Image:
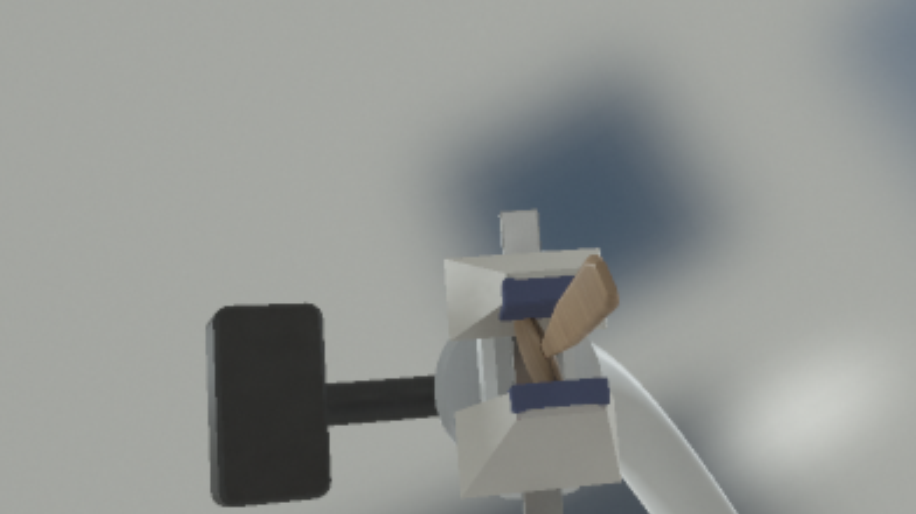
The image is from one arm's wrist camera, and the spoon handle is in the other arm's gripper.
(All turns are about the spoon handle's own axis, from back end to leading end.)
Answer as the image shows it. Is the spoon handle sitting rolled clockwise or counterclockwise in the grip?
counterclockwise
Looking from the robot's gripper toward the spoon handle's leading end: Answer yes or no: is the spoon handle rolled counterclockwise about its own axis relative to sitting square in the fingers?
no
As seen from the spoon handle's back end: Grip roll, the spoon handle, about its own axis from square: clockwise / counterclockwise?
clockwise
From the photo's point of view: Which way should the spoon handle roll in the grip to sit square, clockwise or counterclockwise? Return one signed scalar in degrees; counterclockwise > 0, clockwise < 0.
-18
